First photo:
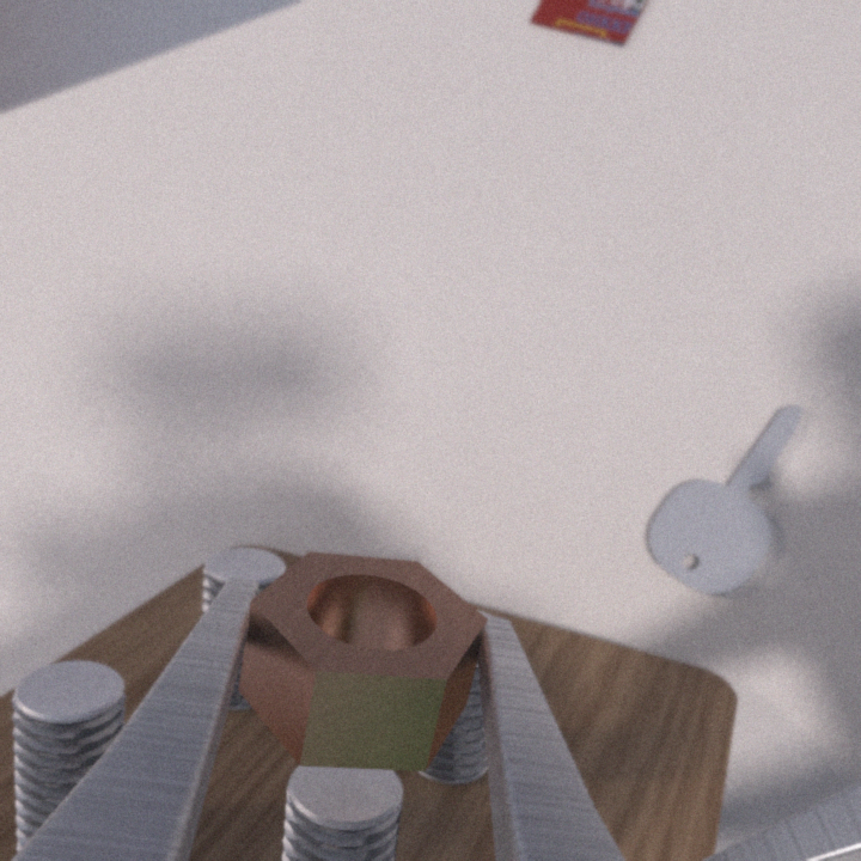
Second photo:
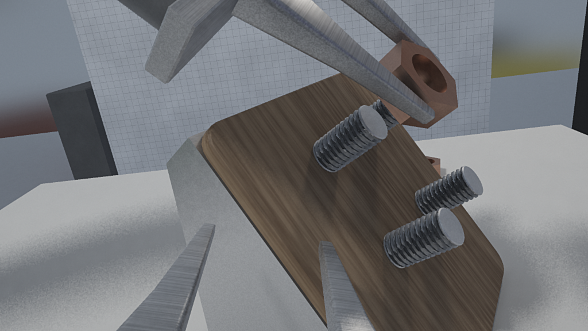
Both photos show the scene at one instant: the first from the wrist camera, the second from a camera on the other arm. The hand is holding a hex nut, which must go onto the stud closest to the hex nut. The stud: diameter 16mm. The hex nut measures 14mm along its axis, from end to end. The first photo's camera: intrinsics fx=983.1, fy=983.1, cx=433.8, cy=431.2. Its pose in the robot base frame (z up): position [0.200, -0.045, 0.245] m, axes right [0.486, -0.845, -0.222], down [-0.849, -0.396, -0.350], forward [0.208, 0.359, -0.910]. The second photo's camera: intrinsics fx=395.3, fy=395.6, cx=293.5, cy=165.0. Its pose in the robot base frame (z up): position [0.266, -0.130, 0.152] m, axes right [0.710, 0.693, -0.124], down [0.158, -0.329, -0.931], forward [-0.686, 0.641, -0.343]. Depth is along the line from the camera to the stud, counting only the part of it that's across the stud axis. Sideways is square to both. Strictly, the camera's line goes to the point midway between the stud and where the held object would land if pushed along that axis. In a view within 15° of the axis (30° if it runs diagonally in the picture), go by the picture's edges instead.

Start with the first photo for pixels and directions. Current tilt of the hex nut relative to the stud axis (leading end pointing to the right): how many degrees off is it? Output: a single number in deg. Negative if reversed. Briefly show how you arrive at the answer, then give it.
Leading end at [355, 699]
10 mm back along its center line: [367, 634]
If it were straight, that would be at [362, 630]
The difference has a component of 6.0 px to the right
At about 8.03 px/mm, that's 6.0 / 8.03 = 0.7 mm
Its tail end leans asin(0.7 / 10) = 4° that way, so its leading end points to the left
Answer: -4
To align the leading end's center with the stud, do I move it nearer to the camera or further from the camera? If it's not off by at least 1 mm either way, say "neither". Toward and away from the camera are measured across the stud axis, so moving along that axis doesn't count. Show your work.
The first photo: leading end at [355, 699], stud at [346, 784]
The second photo: leading end at [400, 97], stud at [374, 121]
Let g be the gap along the axis, d the offset away from the first photo's camera, and s the offset to the right in the first photo
s ≈ 0.0 mm
In the first photo it looks 10.3 mm out along the axis: 0.79 g + 0.61 d = 10.3
In the second photo it looks -1.4 mm across the axis (down is positive): 0.93 d + 0.37 s = -1.4
Solving: g = 14.2 mm, d = -1.5 mm
Answer: further
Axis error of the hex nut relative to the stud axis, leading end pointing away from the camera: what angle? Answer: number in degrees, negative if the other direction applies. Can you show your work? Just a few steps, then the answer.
If it were straight, the hex nut would be seen about 57° from end-on
It's seen about 52° from end-on
Its tail end leans 57 - 52 = 5° nearer to the camera, so its leading end points further from the camera
Answer: 5
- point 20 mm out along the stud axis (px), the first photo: [359, 653]
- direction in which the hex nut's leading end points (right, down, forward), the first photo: [-0.19, 0.91, 0.37]
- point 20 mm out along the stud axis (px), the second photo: [416, 90]
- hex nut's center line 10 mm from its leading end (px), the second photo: [421, 79]
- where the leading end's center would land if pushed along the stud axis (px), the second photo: [371, 118]
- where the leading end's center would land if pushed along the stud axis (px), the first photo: [345, 791]
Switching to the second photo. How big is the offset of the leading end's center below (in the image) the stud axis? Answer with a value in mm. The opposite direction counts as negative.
-1.4
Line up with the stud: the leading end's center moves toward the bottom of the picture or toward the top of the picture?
down
